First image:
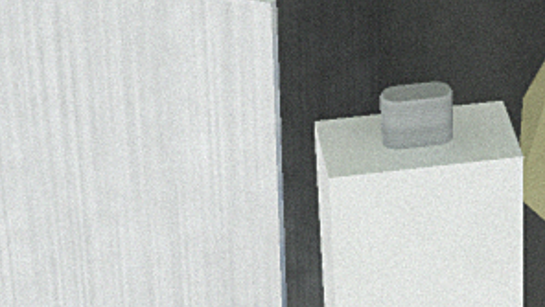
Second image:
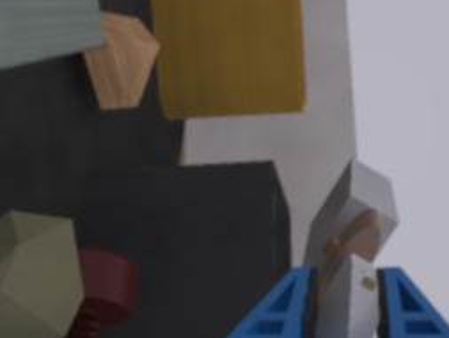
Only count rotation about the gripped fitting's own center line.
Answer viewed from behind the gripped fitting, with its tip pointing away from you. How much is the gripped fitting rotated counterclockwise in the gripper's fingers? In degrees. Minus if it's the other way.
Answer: -31
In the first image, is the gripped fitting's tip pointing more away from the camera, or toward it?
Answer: Toward
